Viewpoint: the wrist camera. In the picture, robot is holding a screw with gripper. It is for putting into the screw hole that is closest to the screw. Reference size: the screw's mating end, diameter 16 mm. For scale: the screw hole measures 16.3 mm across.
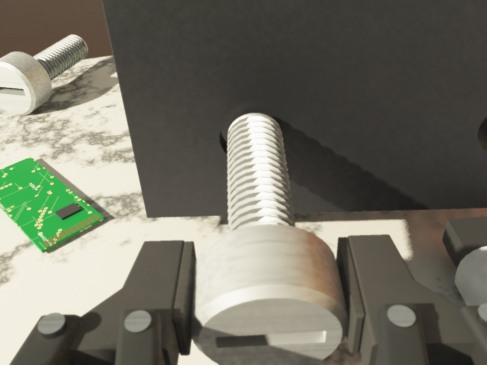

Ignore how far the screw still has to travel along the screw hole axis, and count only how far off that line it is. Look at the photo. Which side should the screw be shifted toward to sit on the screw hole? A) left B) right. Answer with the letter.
A
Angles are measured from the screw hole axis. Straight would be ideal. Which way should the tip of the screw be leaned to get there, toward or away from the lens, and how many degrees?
Away from the lens, 7°
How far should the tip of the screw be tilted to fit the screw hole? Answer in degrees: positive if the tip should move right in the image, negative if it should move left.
+3°
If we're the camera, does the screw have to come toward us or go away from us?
away from us
